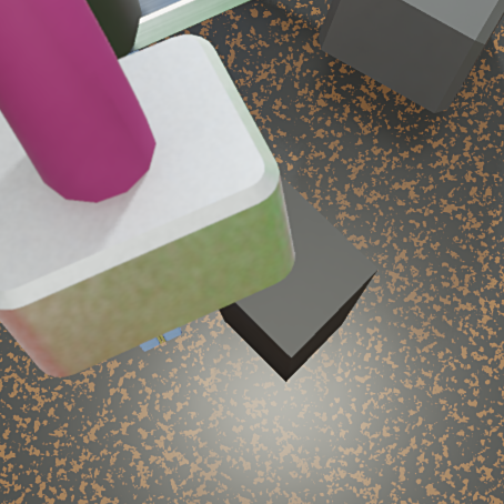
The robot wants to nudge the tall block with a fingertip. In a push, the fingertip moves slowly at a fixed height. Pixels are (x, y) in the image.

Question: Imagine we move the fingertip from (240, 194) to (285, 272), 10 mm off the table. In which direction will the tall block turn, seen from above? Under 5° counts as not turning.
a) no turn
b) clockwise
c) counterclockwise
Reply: b
